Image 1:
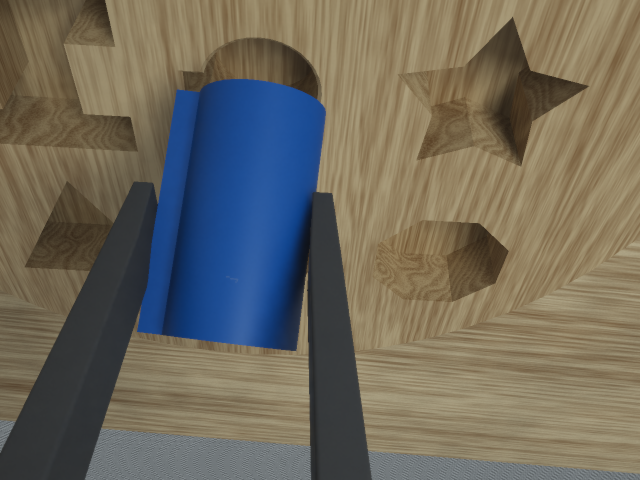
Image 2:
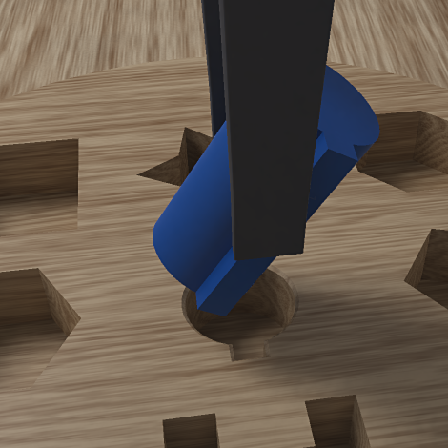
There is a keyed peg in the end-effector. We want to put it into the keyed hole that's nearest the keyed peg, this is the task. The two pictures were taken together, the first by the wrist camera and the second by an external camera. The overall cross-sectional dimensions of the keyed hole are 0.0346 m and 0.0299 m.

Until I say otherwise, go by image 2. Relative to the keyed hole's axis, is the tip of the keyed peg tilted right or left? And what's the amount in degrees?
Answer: 31° left

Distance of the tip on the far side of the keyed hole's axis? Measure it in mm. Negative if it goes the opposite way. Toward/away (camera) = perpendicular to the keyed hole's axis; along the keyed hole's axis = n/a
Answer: 1.7

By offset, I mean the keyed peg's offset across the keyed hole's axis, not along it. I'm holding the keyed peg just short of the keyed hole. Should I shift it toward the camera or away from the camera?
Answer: I should shift it toward the camera.

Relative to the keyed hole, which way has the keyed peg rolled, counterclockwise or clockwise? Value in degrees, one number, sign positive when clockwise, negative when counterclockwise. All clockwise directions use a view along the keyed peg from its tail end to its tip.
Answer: 0
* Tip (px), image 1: [263, 105]
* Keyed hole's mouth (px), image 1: [260, 91]
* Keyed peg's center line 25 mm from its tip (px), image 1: [248, 210]
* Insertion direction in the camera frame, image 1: [0.03, -0.76, 0.65]
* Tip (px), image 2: [204, 253]
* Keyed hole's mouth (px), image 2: [240, 299]
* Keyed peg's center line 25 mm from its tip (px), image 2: [254, 188]
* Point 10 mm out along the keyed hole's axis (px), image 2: [239, 274]
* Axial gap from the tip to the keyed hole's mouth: 16.4 mm
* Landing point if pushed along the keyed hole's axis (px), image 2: [207, 297]
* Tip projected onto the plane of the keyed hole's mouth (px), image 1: [269, 63]

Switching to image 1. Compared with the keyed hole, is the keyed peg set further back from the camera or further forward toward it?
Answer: Further forward
